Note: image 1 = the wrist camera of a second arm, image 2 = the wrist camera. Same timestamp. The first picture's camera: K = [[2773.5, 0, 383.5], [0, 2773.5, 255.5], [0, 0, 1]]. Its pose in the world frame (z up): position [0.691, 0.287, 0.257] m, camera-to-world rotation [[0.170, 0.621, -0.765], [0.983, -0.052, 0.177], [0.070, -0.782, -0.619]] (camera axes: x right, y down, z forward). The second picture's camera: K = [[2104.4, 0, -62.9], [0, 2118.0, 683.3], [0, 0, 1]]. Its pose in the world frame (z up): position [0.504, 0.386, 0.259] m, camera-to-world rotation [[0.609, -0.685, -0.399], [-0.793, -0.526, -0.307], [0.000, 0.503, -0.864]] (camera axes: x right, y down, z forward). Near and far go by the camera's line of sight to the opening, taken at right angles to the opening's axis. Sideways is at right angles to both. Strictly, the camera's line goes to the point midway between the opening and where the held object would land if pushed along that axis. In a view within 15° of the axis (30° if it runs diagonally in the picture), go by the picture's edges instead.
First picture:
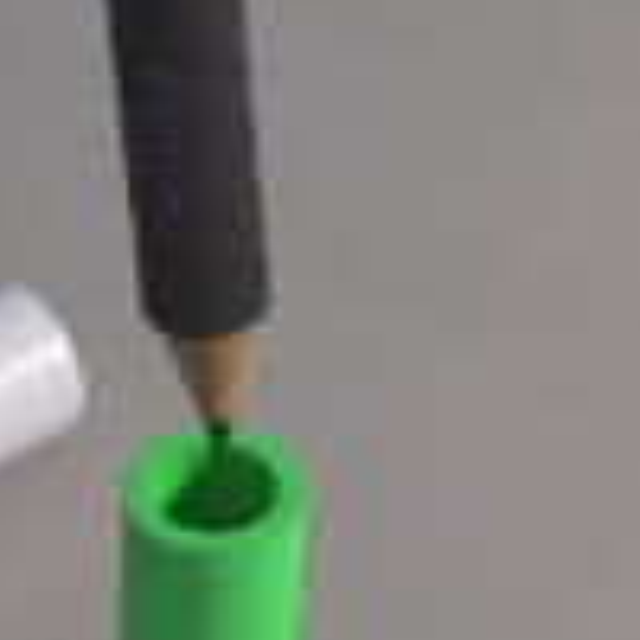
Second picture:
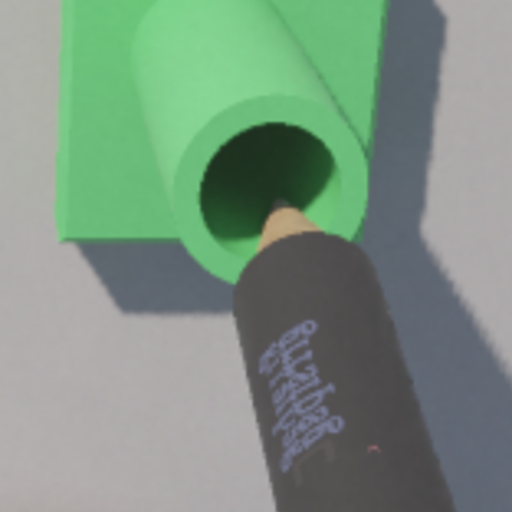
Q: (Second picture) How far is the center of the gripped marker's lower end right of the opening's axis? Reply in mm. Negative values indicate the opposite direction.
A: 0.4

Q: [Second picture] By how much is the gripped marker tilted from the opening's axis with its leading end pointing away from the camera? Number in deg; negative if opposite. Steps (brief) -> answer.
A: Leading end at (280,205)
30 mm back along its center line: (324,365)
If it were straight, that would be at (329,313)
The difference has a component of 46.2 px farther from the camera
At about 10.69 px/mm, that's 46.2 / 10.69 = 4.3 mm
Its back end leans asin(4.3 / 30) = 8° that way, so its leading end points closer to the camera
Answer: -8

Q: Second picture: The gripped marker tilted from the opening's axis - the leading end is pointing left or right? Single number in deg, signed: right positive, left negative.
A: 4
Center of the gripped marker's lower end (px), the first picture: (220,446)
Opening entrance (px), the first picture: (213,487)
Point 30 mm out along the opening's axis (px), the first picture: (222,271)
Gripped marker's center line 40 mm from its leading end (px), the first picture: (187,119)
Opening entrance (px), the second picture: (270,193)
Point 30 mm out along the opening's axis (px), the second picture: (316,296)
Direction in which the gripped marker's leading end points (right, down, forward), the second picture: [0.00, -0.64, 0.77]
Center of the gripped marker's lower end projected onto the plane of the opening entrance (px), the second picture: (270,185)
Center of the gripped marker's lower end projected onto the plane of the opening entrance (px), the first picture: (218,491)

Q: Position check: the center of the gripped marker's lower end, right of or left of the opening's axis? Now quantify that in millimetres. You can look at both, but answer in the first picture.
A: Right, 0.6 mm
